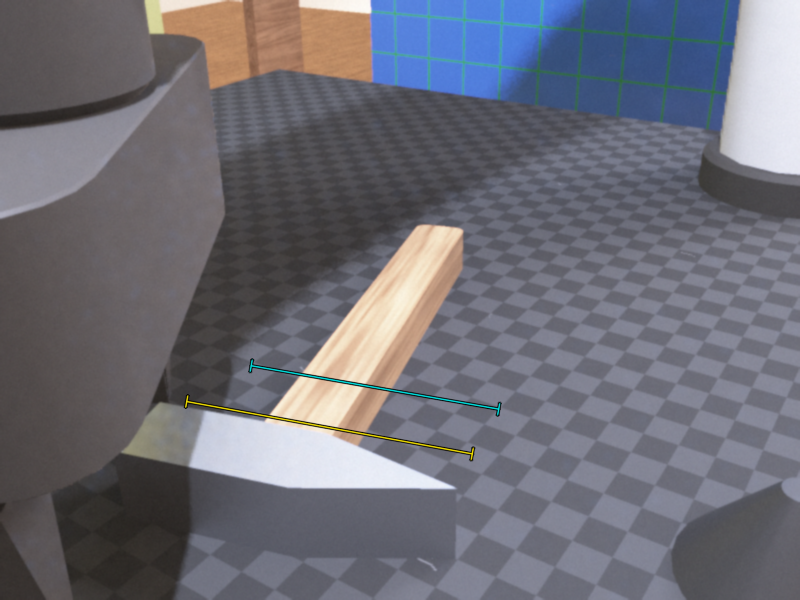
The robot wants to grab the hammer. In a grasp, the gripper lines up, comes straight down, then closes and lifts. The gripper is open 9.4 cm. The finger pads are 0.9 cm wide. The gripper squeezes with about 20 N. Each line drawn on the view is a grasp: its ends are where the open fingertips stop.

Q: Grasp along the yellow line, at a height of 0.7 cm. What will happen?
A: It's held firmly, and lifts cleanly.
